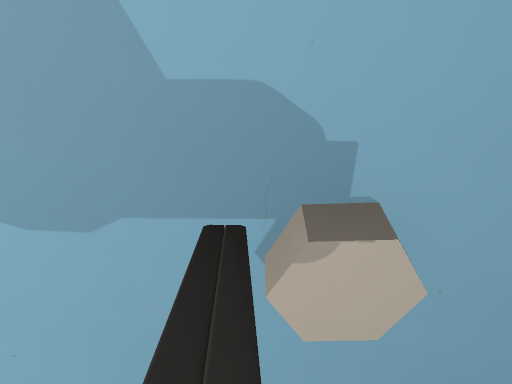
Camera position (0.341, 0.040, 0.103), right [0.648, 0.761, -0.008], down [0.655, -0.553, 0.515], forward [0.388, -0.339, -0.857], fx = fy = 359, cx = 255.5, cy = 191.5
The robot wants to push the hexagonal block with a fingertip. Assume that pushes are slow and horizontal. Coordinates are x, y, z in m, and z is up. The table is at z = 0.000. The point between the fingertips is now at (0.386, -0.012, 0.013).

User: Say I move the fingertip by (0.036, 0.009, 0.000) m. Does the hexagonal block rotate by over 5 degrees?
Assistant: Yes.
